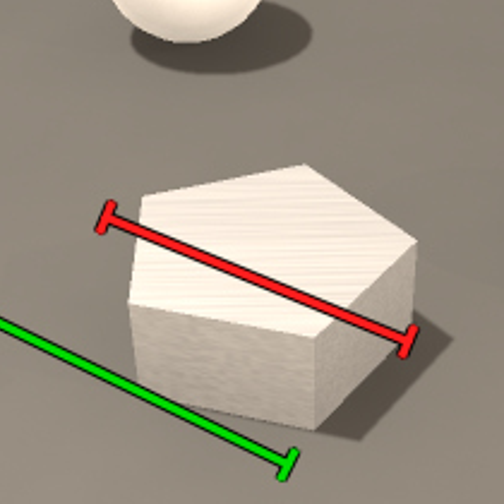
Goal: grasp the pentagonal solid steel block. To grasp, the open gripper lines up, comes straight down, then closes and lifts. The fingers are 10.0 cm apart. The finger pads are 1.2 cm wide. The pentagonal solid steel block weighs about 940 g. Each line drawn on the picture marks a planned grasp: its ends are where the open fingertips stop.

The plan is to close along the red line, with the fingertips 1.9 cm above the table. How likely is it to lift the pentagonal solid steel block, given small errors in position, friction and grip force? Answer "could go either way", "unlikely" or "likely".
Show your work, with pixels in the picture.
Open fingertips: (105, 217) and (408, 341)
Way in: clear.
The fingers overlap it by 1.1 cm from their tips.
Width at the pads: 7.3 cm
Once gripped, the pads press on it head-on.
Weight: about 940 g
Center of mass: (262, 290), 0.6 cm horizontally from the middle of where it's gripped
The pads can hold that.
Answer: likely
